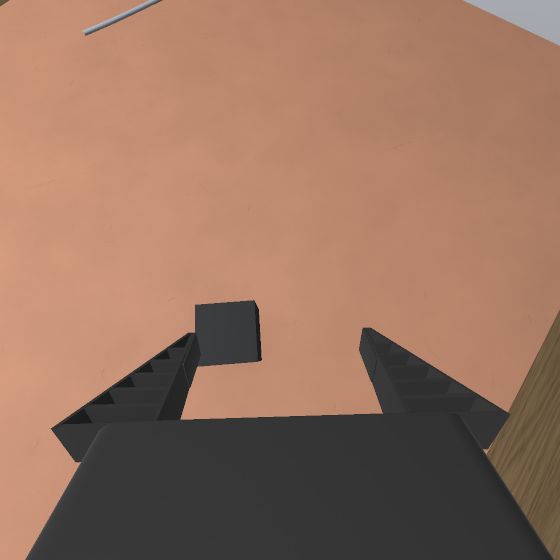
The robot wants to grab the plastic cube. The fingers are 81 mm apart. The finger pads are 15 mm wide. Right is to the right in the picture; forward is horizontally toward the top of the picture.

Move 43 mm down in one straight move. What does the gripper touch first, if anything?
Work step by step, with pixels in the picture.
Path of the gripper's tip: (279, 341) to (279, 344)
Height above the table: 59 mm to 16 mm
After 18 mm, a finger hits the plastic cube at (205, 354).
Answer: The plastic cube
